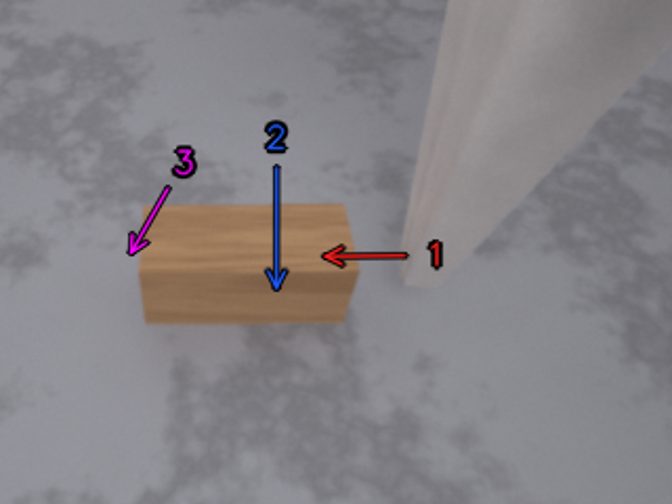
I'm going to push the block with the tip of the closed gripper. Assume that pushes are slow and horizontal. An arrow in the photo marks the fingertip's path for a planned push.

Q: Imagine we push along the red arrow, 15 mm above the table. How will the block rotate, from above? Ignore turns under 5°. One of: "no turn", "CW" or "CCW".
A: no turn
